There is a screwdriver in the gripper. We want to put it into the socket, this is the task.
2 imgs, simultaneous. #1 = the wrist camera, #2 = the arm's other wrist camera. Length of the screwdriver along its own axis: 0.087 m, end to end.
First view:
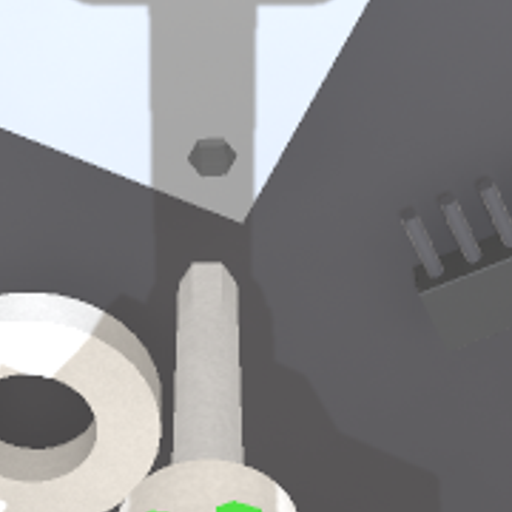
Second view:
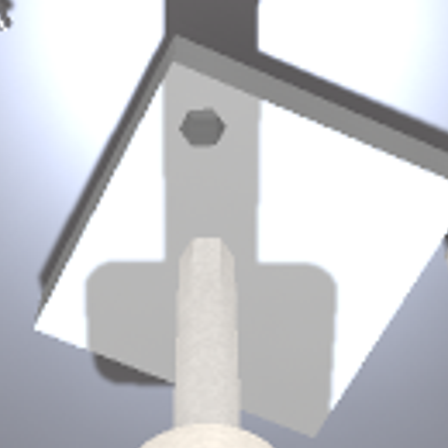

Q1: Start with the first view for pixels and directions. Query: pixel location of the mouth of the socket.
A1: (212, 157)
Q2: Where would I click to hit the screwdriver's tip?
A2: (207, 282)
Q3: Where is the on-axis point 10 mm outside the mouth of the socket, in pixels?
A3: (213, 187)
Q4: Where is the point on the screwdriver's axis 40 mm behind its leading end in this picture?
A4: (207, 478)
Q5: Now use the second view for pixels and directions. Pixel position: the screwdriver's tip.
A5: (206, 256)
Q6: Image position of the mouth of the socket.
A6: (202, 127)
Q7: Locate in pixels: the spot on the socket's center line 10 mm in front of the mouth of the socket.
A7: (201, 155)
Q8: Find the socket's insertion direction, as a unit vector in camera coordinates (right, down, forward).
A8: [0.01, -0.35, 0.94]
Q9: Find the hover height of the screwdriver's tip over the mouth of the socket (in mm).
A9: 39.0 mm
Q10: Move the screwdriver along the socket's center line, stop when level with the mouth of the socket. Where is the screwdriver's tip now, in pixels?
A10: (209, 134)
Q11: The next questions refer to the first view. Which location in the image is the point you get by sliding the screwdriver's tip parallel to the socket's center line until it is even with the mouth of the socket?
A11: (204, 150)
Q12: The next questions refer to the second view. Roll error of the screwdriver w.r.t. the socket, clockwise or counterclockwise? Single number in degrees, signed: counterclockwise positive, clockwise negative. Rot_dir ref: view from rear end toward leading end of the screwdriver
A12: -3
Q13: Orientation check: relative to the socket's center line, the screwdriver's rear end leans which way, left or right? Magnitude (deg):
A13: right, 1°
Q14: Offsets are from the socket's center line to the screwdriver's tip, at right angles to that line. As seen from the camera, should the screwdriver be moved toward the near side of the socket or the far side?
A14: near
